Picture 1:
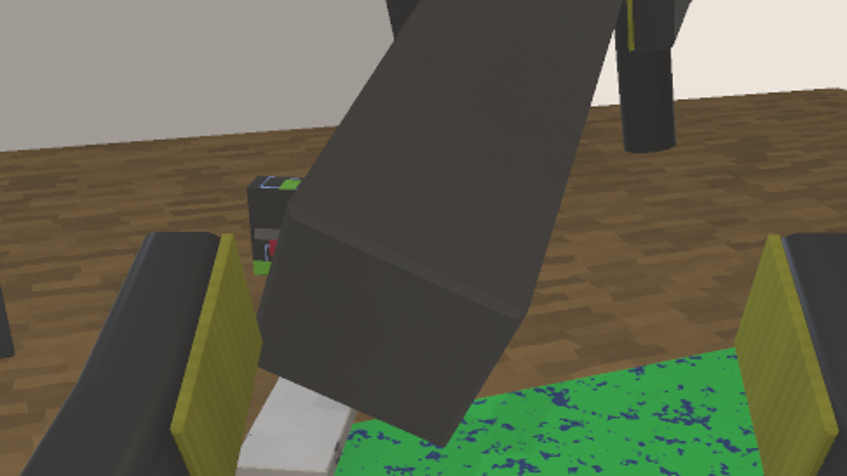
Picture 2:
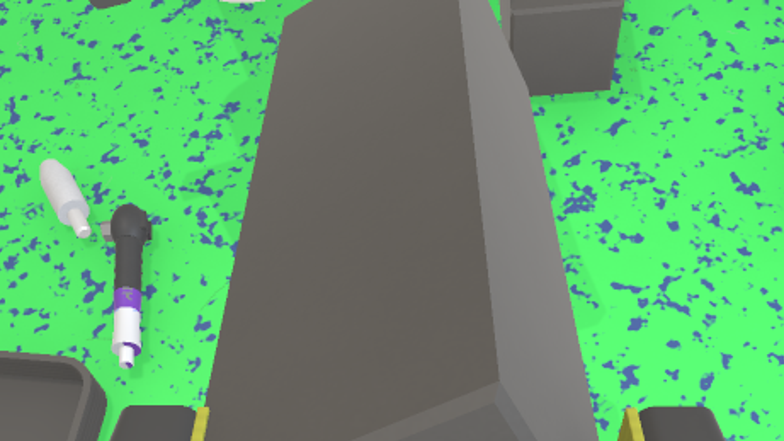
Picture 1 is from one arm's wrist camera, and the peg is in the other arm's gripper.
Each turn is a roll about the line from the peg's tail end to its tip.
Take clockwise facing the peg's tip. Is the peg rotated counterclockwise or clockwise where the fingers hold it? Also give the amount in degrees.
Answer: clockwise, 29°

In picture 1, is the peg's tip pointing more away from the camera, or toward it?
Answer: toward

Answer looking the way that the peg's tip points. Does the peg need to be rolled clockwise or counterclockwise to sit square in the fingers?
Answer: clockwise

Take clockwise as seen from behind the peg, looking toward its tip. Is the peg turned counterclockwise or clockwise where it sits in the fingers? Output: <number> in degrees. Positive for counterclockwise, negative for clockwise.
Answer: +29

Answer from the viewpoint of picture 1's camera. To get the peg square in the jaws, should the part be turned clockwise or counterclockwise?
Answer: counterclockwise
